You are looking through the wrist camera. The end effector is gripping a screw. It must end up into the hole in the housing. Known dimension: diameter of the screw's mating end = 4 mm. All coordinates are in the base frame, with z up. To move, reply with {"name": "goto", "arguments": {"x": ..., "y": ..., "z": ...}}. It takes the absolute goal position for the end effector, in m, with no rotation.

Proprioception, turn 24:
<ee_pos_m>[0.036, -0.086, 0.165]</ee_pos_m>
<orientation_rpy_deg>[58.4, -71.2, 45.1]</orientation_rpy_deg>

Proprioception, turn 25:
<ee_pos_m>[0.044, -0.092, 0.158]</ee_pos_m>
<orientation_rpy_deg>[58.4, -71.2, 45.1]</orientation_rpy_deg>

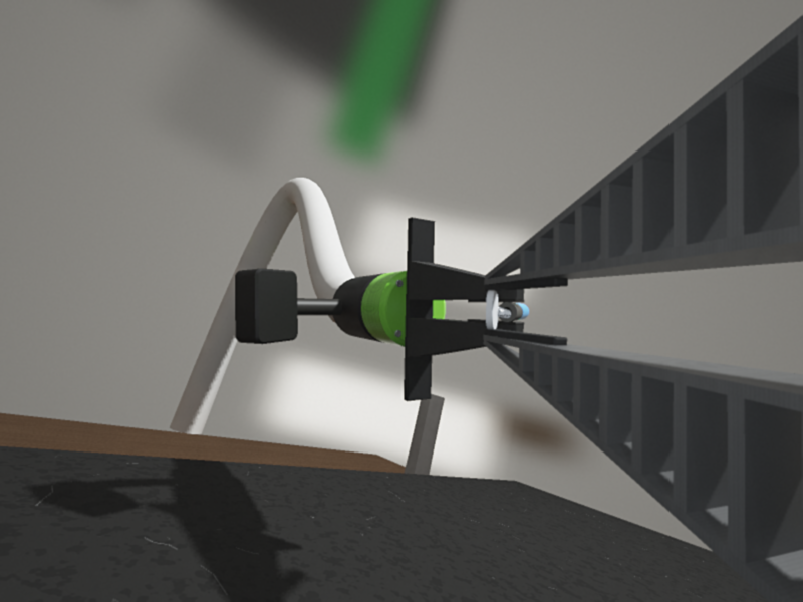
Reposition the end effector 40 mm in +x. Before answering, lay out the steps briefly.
Now at [0.044, -0.092, 0.158]
Move by [0.040, 0.000, 0.000]
x: 0.044 + 0.040 = 0.084
y: -0.092 + 0.000 = -0.092
z: 0.158 + 0.000 = 0.158
=> {"name": "goto", "arguments": {"x": 0.084, "y": -0.092, "z": 0.158}}

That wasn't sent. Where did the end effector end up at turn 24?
[0.036, -0.086, 0.165]
